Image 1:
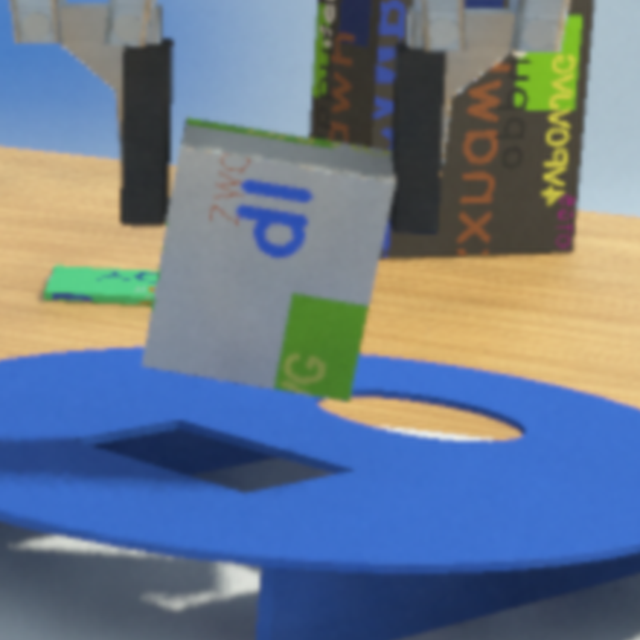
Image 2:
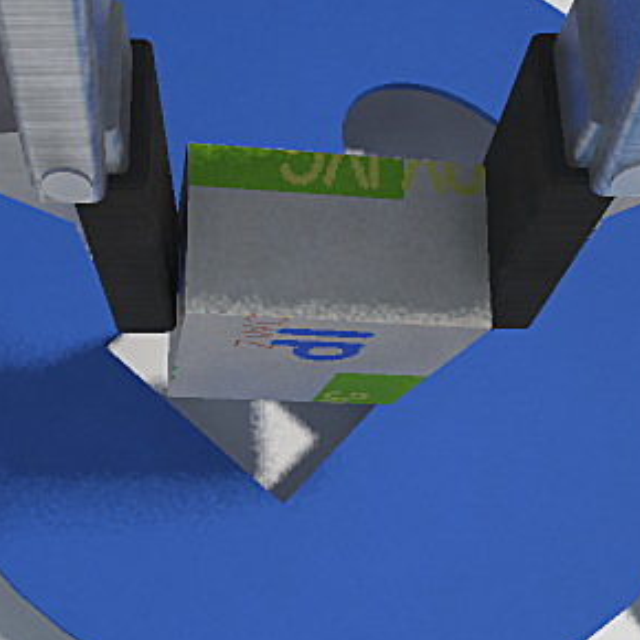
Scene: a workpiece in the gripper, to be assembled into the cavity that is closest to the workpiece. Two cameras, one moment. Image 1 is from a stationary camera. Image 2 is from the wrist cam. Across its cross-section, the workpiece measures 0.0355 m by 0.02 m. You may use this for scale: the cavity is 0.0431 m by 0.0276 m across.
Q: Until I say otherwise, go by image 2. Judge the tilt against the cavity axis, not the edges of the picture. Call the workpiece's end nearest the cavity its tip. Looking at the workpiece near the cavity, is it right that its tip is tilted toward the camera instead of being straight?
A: No
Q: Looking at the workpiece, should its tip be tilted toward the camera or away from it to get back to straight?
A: toward
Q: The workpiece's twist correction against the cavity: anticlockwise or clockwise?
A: The twist correction is clockwise.
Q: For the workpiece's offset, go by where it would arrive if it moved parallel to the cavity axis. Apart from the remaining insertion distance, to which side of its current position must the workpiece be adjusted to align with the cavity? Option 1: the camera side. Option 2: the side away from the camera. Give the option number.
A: 2
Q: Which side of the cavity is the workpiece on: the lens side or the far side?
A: the lens side
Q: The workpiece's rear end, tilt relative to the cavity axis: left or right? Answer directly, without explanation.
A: right
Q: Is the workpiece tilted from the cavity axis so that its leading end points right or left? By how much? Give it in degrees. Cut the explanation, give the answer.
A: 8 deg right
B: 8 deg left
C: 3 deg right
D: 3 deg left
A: B
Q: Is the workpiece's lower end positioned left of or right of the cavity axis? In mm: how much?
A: right, 6 mm
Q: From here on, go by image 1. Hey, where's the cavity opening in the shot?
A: (210,454)
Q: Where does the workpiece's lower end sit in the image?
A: (246,365)
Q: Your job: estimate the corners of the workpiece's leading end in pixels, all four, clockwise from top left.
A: (148,329), (348,364), (349,403), (141,366)
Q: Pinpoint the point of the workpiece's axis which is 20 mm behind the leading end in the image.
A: (267,257)
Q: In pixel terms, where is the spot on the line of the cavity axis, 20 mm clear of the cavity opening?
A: (216,343)
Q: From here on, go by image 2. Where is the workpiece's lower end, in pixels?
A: (280,339)
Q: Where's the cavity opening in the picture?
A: (245,368)
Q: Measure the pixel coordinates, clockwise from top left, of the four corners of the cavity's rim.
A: (103,344), (209,243), (387,393), (283,504)
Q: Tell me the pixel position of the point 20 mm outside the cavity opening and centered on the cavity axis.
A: (247,319)
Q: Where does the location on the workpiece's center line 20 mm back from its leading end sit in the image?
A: (306,295)
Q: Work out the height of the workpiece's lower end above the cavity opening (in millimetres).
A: 17 mm
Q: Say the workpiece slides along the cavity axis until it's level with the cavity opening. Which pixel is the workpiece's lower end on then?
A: (275,379)
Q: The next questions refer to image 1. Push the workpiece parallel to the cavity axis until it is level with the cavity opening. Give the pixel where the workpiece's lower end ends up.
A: (241,459)
